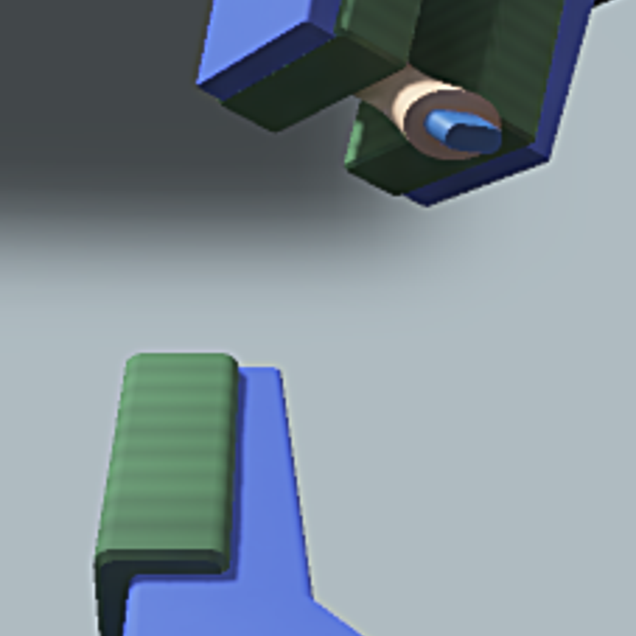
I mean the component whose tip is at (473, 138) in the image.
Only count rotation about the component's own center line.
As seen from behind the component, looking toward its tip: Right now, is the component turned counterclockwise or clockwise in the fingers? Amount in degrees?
clockwise, 20.4 deg
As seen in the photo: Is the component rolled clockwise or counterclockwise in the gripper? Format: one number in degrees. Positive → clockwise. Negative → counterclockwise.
-20.4
